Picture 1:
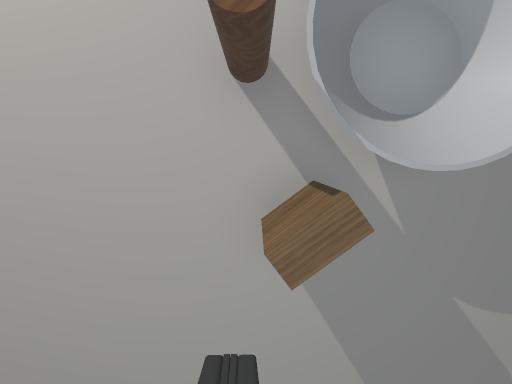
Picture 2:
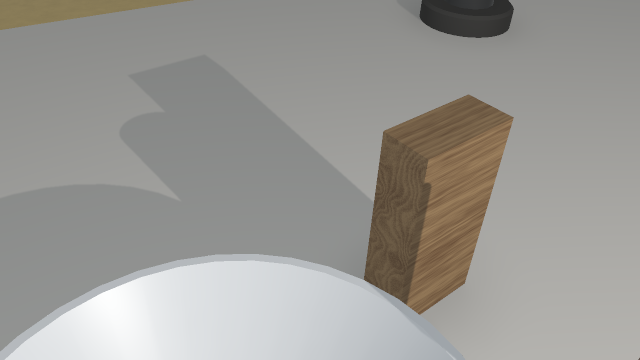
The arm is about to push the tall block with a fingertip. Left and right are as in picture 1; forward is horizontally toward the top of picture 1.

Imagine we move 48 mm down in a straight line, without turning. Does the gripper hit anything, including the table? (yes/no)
no
